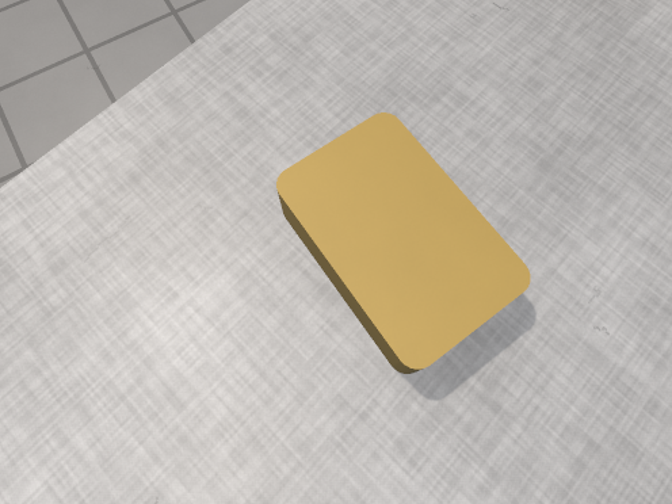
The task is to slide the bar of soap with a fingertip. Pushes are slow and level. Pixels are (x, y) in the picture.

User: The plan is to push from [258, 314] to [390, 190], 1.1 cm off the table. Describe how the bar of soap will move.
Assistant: It slides, and turns clockwise by about 40° (seen from above).
